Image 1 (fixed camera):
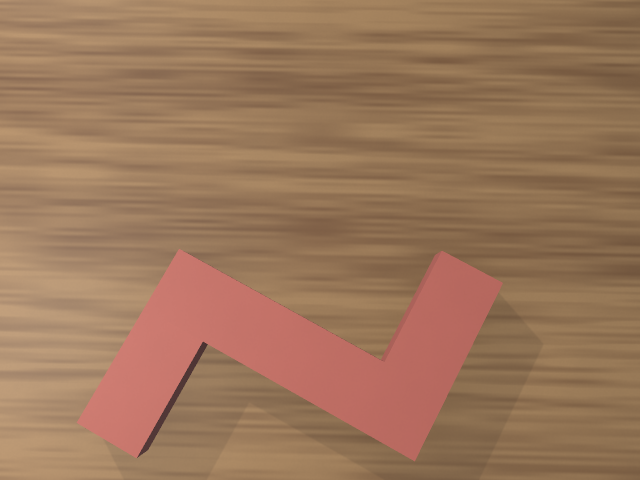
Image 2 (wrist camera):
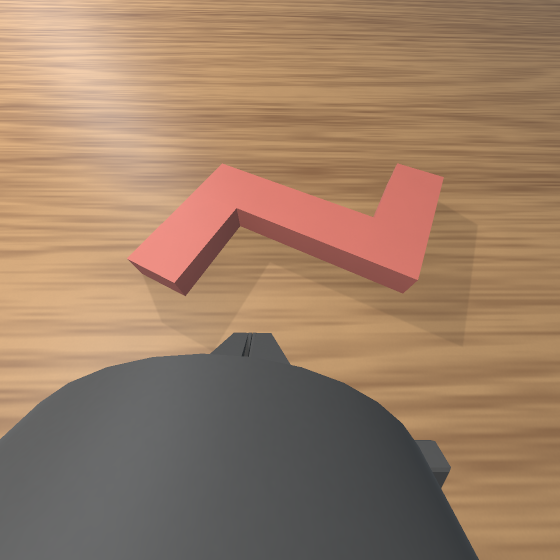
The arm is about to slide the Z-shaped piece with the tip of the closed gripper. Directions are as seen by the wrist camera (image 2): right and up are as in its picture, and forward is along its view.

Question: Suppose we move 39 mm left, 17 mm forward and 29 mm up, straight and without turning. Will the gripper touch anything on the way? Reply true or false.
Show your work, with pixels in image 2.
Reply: Path of the gripper's tip: [253, 340] to [176, 271]
Height above the table: 9 mm to 8 mm
After 37 mm, a finger hits the Z-shaped piece at [178, 281].
Answer: true

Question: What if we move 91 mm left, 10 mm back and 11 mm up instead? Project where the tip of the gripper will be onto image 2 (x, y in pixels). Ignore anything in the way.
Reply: [8, 317]

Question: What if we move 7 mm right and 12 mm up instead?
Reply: [270, 310]
